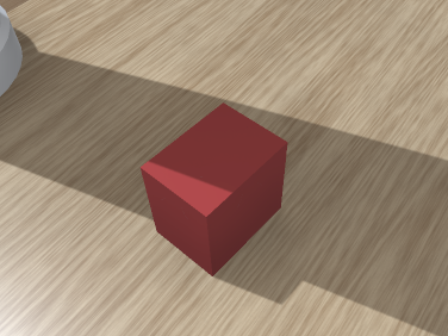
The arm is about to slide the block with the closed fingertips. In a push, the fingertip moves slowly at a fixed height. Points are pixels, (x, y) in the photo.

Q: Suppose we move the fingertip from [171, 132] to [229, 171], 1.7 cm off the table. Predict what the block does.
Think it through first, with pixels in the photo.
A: In the photo, it goes mostly right.
The center of mass is at [217, 189]. Projected to the push's height, it's at [218, 193].
The push's line passes above the center of mass.
Pushing right, above the center of mass, turns it clockwise.
Answer: It slides, and turns clockwise by about 40° (seen from above).
